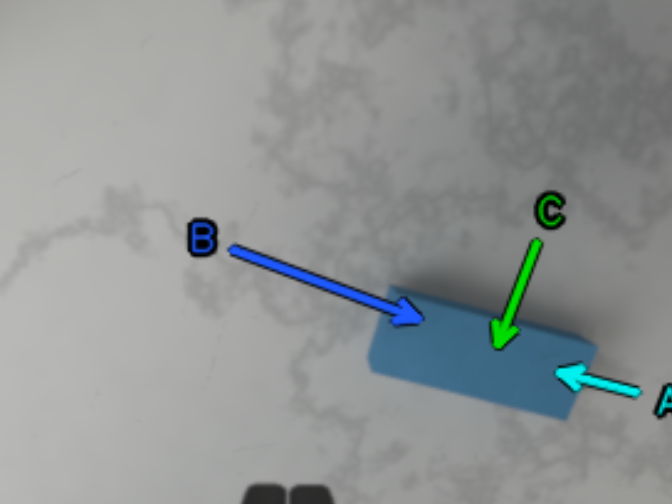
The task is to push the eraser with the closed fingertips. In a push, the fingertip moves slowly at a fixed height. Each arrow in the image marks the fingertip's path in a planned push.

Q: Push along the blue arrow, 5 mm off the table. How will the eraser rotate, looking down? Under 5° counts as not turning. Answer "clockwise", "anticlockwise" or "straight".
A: straight
